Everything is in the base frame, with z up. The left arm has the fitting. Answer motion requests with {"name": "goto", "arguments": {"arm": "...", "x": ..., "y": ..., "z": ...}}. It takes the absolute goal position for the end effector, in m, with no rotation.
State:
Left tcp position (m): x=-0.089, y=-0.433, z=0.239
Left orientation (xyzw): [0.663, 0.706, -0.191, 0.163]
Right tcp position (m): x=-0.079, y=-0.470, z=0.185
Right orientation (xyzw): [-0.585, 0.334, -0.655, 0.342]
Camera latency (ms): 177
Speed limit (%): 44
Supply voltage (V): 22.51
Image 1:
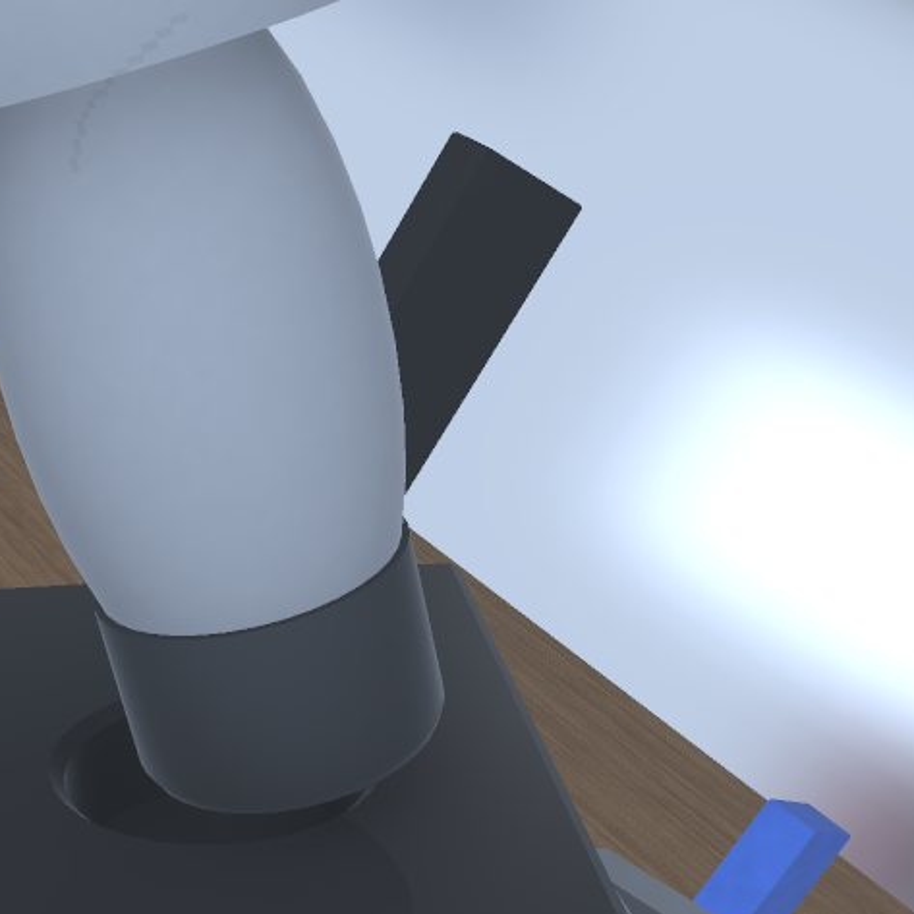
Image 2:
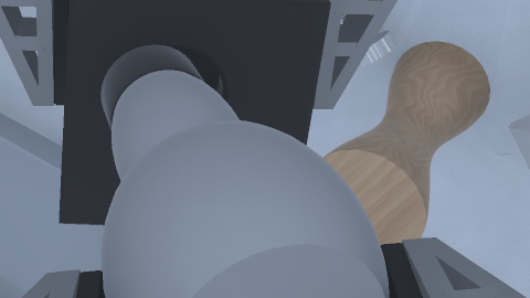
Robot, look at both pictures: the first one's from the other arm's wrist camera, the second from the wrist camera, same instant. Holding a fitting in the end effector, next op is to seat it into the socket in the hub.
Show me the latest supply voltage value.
22.51 V
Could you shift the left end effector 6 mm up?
{"name": "goto", "arguments": {"arm": "left", "x": -0.089, "y": -0.433, "z": 0.245}}
